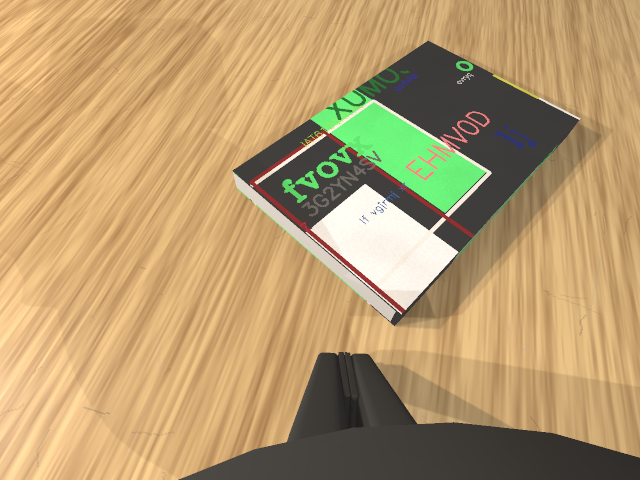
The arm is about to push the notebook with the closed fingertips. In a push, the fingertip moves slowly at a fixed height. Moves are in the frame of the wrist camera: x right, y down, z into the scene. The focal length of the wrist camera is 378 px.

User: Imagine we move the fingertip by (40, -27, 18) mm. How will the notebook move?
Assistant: It slides, and turns counterclockwise by about 15° (seen from above).

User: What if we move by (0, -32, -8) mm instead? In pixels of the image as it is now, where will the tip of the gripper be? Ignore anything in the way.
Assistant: (345, 267)

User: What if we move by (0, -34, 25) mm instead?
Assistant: (339, 258)
